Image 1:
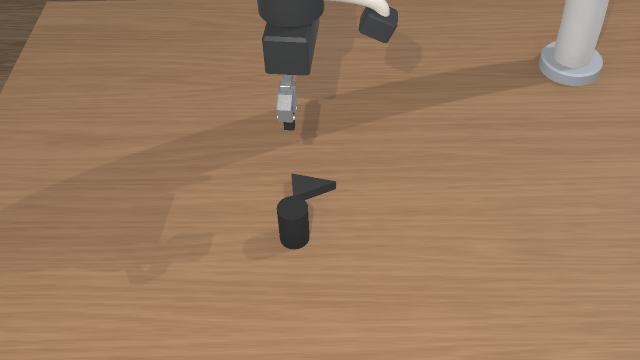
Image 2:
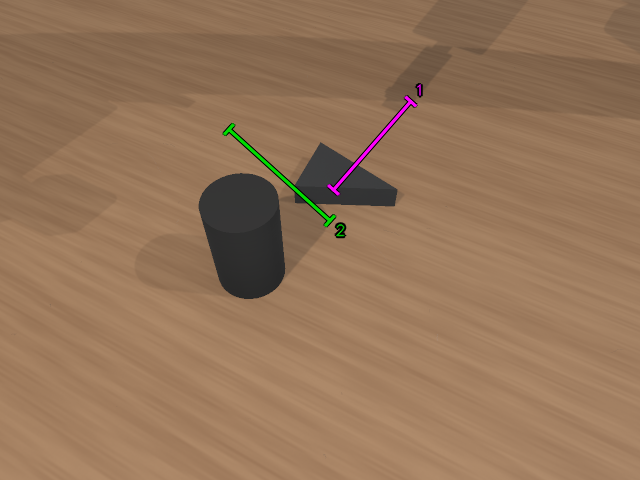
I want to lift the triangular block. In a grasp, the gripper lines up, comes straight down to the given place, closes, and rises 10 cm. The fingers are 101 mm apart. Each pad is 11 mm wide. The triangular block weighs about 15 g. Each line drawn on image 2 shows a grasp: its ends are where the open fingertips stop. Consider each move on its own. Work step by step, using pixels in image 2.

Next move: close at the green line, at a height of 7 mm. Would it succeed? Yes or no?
Open fingertips: [228, 129] and [329, 220]
Way in: clear.
The fingers overlap it by 8 mm from their tips.
They only catch its edge, so the first finger pushes it aside.
Answer: No

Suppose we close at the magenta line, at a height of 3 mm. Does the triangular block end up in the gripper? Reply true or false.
Open fingertips: [333, 189] and [410, 101]
Way in: a finger hits the triangular block at [335, 187].
Answer: false
